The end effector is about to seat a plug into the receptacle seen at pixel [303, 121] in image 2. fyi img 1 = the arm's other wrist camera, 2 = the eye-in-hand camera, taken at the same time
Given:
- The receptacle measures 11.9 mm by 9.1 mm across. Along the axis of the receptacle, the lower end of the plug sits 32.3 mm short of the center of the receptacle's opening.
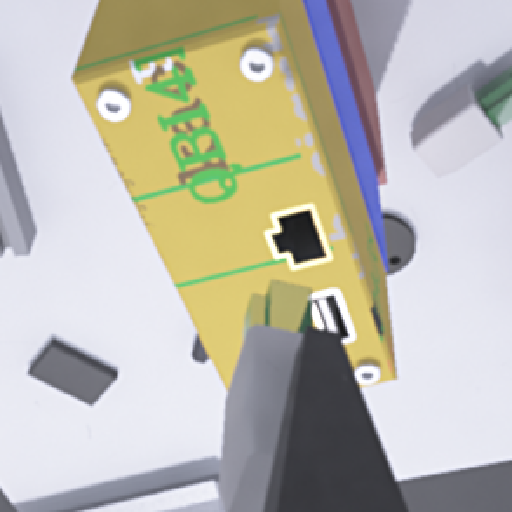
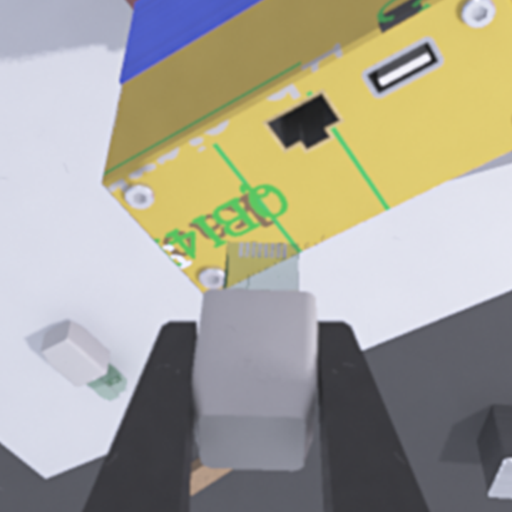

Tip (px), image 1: (281, 311)
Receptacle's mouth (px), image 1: (302, 237)
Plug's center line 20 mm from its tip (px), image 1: (281, 397)
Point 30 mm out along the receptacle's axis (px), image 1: (303, 343)
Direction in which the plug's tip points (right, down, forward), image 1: [-0.03, -0.65, 0.76]
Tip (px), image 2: (263, 257)
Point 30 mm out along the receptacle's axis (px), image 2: (309, 221)
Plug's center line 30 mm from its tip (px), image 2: (255, 394)
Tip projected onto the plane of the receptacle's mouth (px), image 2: (262, 147)
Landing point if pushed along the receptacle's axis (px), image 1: (283, 197)
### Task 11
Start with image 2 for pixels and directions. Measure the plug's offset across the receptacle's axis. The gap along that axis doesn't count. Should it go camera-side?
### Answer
Yes.
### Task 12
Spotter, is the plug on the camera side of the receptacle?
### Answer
No
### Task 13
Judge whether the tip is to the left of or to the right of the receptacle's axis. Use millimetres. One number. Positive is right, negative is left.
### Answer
-7.8
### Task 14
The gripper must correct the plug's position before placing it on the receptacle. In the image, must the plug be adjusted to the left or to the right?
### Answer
To the right
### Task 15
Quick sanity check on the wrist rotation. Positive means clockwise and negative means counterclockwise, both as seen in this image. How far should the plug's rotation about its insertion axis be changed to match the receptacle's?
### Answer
-32.8°
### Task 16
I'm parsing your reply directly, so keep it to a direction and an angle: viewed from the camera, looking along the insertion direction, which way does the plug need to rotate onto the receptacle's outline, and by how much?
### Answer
counterclockwise 32.8°
